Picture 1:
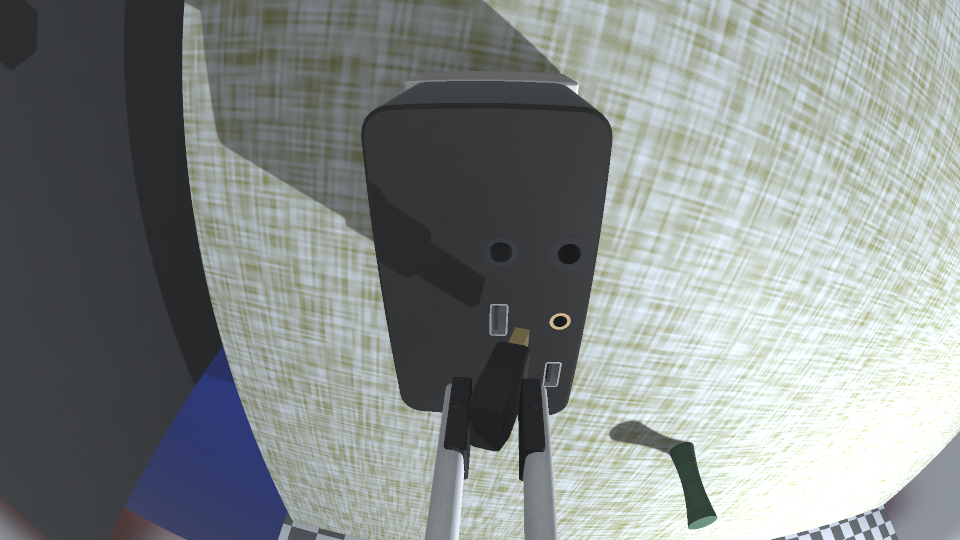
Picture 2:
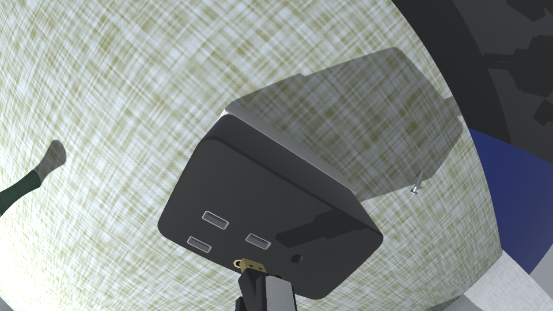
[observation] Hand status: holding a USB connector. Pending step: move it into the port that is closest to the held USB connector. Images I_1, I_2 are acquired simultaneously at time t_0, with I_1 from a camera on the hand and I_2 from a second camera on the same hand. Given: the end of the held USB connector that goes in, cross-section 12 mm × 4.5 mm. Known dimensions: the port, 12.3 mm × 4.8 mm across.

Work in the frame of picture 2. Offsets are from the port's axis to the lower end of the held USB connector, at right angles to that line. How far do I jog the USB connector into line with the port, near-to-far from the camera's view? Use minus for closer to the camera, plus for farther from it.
-5.9 mm
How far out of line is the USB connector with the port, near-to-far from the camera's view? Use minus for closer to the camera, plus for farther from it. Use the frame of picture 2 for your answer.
+5.9 mm
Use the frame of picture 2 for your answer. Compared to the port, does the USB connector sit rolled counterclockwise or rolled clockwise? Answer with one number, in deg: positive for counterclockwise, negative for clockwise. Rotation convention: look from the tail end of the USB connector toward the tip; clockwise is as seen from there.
0.5
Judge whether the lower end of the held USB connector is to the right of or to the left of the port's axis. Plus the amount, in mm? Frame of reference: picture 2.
3.8 mm left
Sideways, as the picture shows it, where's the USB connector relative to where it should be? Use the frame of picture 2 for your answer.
Too far left
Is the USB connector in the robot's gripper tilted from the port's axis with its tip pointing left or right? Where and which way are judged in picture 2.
left
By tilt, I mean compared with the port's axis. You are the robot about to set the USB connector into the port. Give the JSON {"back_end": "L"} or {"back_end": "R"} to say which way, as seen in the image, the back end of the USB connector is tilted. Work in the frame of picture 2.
{"back_end": "R"}
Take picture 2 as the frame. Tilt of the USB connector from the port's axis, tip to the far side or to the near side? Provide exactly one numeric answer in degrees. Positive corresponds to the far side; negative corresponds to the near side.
8.8
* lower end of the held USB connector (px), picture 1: [521, 344]
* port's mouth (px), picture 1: [498, 320]
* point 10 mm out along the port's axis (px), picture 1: [498, 340]
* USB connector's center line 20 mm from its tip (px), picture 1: [504, 384]
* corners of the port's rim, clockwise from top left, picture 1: [491, 305], [506, 305], [505, 334], [491, 334]
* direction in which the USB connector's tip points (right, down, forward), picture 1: [0.30, -0.39, 0.87]
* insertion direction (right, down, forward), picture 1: [0.05, -0.53, 0.85]
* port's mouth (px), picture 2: [258, 241]
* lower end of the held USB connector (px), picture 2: [250, 264]
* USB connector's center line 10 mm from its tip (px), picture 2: [255, 276]
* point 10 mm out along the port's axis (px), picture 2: [258, 254]
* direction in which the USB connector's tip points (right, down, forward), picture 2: [-0.32, -0.18, 0.93]
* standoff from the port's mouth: 11.3 mm
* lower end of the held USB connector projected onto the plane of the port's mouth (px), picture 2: [251, 249]
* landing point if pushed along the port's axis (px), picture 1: [520, 321]
